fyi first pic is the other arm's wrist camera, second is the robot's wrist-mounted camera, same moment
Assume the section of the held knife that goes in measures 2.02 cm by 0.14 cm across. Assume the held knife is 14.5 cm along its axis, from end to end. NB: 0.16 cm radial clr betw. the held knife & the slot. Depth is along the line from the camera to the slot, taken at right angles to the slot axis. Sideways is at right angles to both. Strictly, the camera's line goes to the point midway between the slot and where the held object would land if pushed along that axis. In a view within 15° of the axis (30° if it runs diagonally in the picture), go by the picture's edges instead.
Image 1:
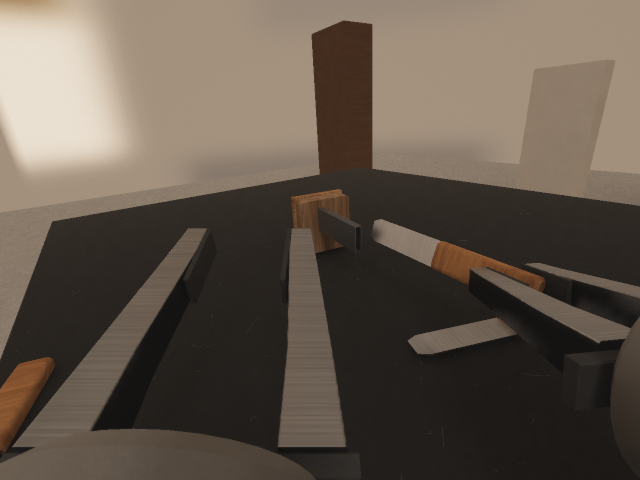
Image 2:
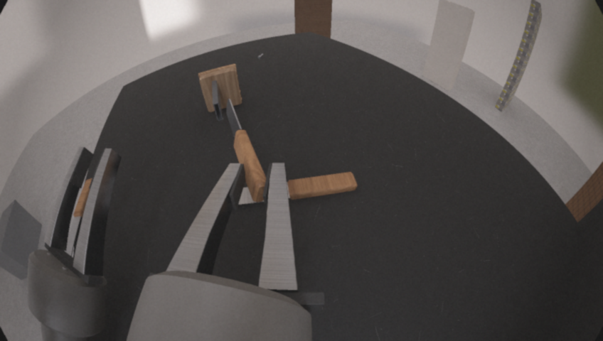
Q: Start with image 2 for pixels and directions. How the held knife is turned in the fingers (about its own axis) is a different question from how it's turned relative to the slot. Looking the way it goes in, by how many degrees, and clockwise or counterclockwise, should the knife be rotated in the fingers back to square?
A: It should be rotated 20° counterclockwise back to square.

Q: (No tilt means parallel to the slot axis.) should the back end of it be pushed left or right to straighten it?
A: left

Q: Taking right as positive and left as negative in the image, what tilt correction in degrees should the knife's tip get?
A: 4°

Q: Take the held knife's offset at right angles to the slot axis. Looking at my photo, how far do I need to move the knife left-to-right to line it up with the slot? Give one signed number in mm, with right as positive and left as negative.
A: -13 mm

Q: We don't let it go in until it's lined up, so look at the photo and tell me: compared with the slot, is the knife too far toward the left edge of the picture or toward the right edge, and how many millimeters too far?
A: Toward the right edge, 13 mm

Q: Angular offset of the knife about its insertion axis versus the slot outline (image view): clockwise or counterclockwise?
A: clockwise

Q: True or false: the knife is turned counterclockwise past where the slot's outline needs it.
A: False

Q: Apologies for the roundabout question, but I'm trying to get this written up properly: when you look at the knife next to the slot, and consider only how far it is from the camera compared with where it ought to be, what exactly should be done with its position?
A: Move it farther from the camera

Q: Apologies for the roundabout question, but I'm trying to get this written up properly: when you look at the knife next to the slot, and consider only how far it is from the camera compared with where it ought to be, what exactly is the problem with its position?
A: It's too close to the camera

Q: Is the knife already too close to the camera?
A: Yes
